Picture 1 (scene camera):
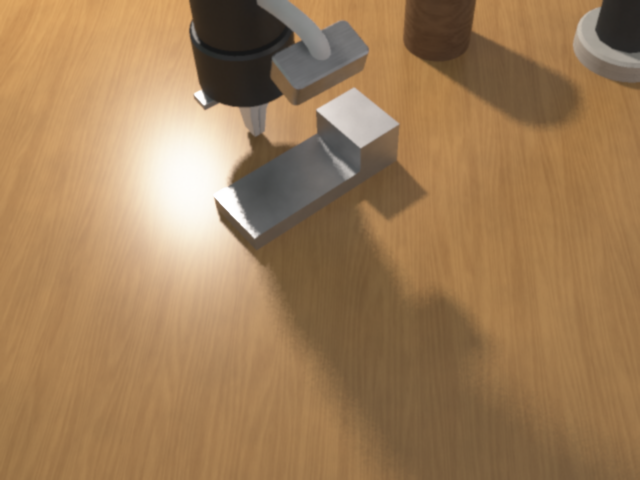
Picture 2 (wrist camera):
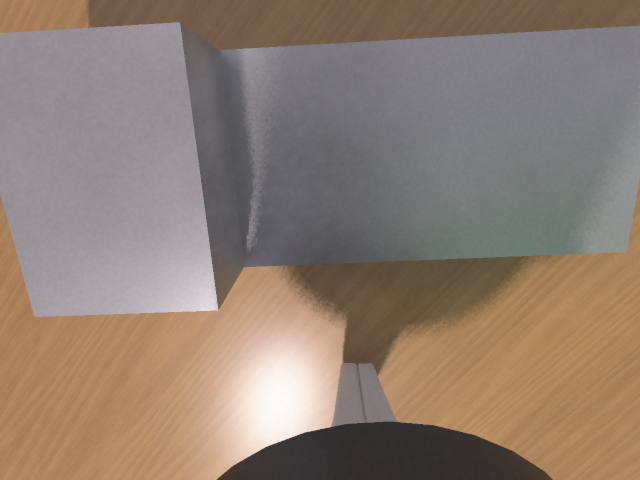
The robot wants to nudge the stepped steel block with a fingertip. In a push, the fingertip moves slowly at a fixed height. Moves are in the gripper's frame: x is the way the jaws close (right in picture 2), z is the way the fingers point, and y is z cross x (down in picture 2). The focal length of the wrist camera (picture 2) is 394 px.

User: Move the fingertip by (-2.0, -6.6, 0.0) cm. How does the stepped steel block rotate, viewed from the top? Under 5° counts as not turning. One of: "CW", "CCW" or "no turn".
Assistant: no turn

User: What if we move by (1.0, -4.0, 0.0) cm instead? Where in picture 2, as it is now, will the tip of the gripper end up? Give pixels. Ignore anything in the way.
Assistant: (390, 274)

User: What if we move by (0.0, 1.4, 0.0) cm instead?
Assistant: (355, 418)
